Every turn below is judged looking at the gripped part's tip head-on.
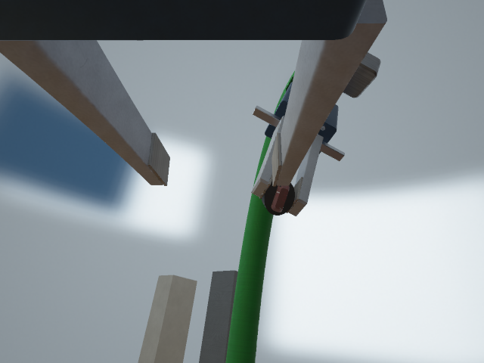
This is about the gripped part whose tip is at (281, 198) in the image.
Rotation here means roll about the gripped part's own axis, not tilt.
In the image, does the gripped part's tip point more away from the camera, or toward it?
toward
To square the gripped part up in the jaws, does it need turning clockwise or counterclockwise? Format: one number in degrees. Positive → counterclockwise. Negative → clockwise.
-9
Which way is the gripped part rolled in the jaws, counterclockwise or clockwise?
counterclockwise
